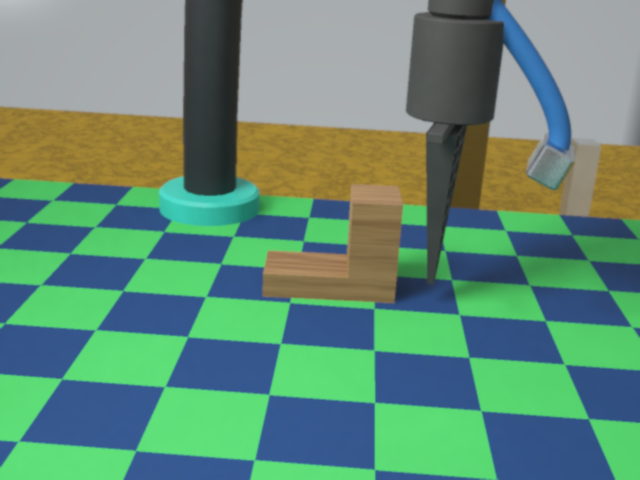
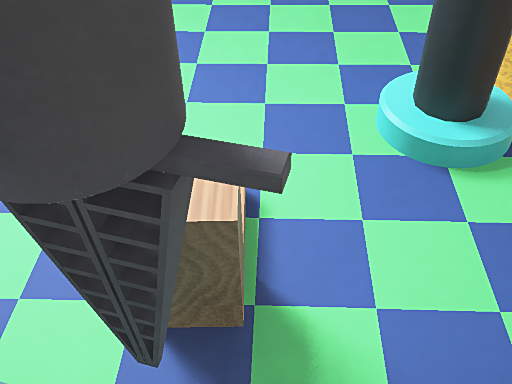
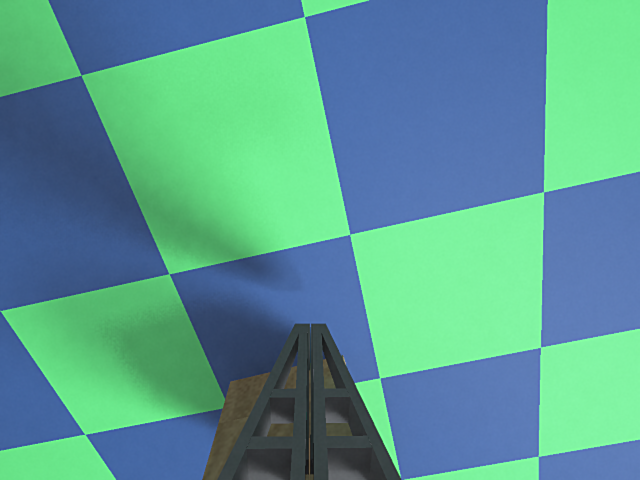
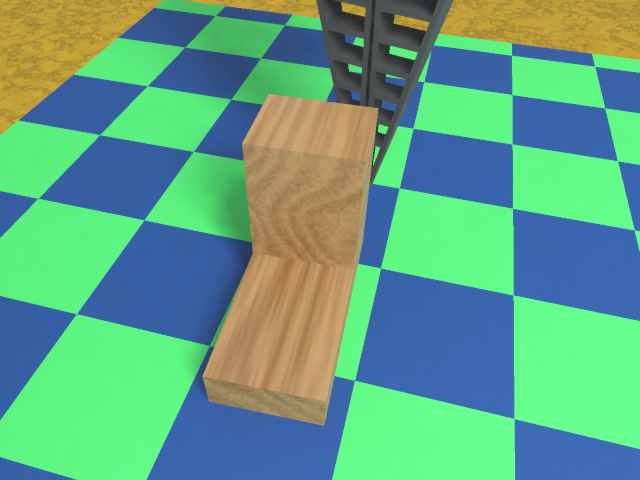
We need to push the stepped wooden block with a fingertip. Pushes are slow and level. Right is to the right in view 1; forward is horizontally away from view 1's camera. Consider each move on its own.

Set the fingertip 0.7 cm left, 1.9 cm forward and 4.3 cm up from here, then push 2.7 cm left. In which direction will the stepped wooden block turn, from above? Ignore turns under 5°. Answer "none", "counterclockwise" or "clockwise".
none

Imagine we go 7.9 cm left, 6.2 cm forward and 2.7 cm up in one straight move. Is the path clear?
No.

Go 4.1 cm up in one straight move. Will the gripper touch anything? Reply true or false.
false

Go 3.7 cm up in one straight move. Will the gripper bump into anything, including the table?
No
